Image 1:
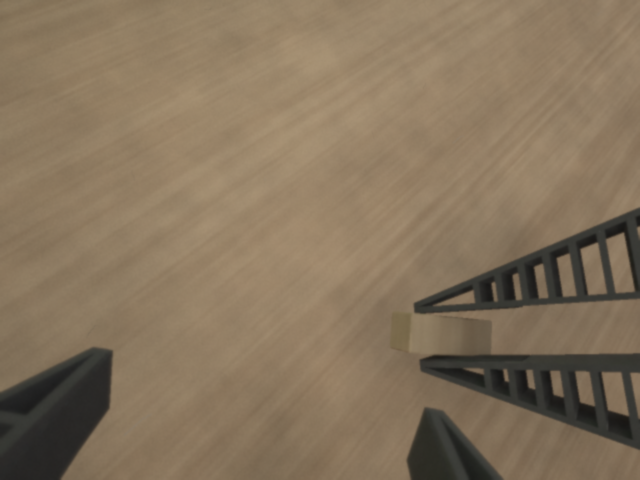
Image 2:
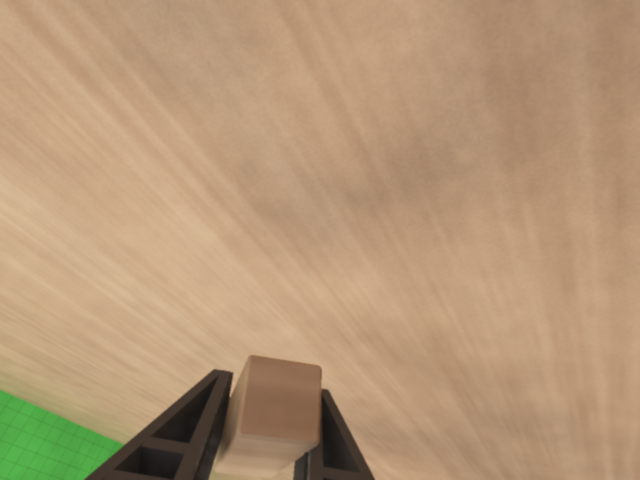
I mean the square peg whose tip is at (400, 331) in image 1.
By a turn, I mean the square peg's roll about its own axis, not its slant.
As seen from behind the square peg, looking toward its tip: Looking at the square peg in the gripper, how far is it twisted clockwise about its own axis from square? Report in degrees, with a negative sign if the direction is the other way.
-5

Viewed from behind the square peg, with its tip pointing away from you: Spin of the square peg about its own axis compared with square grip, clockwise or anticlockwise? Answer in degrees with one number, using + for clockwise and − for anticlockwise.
-5

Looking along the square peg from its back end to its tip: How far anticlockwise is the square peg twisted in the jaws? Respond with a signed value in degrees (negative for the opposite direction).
5
